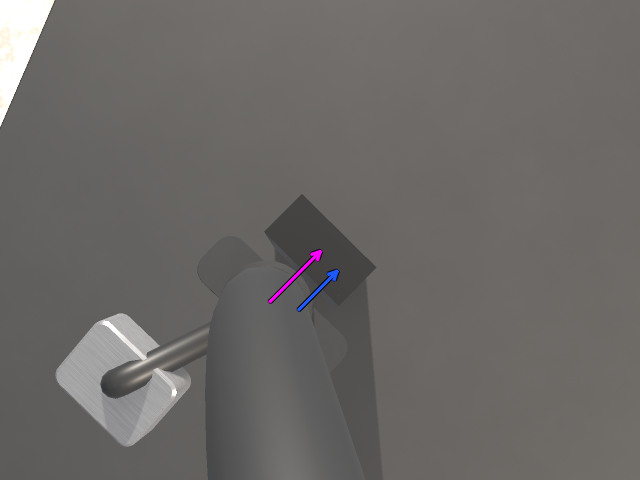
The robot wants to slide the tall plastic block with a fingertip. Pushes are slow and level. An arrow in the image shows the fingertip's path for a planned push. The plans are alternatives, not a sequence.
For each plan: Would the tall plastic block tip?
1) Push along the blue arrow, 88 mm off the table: Yes
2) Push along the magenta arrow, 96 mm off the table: Yes
